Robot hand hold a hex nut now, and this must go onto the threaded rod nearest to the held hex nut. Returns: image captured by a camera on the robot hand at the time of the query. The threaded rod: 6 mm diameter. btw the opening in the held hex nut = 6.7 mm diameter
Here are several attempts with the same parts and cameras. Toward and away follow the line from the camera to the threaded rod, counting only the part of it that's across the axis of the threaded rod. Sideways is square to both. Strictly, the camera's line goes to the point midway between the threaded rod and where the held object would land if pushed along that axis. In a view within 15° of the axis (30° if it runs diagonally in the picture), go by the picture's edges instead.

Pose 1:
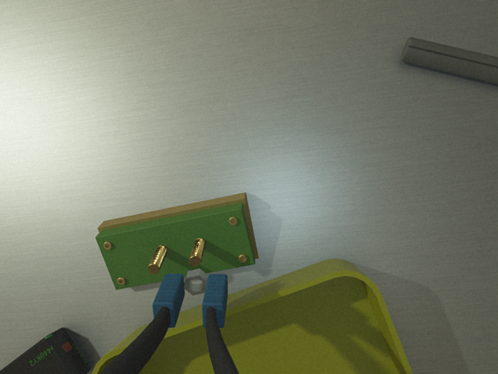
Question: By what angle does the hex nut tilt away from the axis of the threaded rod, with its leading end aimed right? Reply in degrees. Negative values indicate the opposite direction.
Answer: -4.9

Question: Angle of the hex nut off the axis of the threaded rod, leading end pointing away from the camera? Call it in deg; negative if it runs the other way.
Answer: -2.6

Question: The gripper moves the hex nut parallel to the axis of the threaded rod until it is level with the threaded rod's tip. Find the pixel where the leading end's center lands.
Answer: (201, 261)

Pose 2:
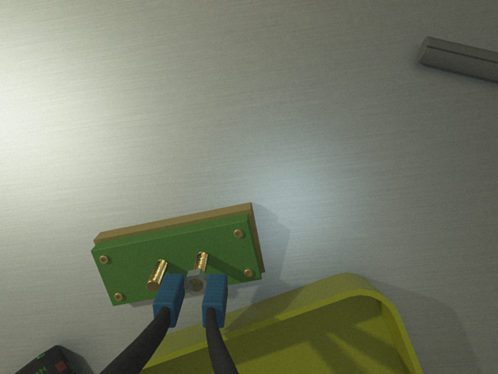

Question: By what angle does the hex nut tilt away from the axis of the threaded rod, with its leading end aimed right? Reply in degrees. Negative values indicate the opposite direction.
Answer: 0.0

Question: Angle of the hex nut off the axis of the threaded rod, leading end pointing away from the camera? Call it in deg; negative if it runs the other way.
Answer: 0.0

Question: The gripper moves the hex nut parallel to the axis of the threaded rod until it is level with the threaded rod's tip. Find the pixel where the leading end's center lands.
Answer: (197, 278)

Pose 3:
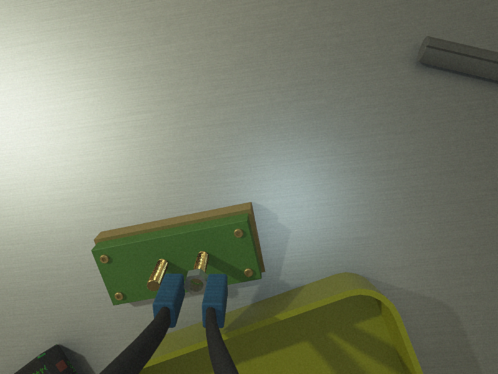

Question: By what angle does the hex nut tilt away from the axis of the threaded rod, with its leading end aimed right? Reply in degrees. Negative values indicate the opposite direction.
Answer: 0.1

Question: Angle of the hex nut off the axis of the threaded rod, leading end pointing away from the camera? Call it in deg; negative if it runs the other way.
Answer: -0.1

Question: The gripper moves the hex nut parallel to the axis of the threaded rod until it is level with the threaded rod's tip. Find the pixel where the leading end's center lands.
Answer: (197, 277)

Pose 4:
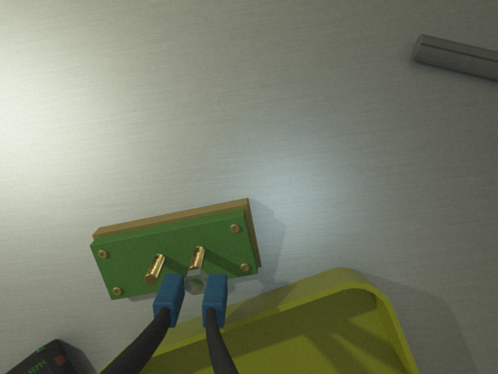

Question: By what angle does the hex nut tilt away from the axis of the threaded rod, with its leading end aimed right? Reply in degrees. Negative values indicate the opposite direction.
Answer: 0.0

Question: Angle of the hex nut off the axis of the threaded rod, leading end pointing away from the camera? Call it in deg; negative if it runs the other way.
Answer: 0.0

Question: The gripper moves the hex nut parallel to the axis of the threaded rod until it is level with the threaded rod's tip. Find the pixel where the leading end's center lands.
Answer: (198, 274)

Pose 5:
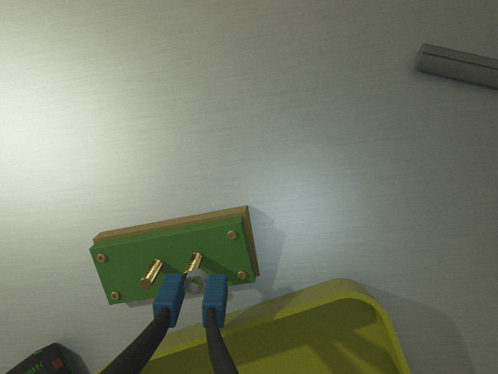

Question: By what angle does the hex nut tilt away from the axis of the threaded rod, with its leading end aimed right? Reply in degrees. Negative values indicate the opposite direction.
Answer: -5.1

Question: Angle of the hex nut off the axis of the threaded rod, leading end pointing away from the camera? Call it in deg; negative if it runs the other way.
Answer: -6.3

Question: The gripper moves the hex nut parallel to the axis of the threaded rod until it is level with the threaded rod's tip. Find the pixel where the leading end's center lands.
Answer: (198, 275)

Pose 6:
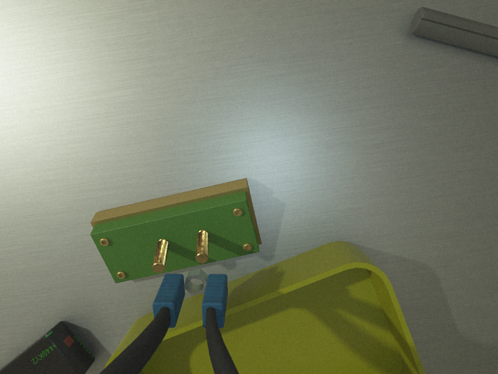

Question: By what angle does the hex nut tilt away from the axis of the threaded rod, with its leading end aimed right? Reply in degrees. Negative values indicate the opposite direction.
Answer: 6.1

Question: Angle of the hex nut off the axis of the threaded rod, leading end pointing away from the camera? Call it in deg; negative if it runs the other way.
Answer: 8.4

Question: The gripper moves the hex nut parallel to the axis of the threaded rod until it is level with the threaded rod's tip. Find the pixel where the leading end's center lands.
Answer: (198, 264)
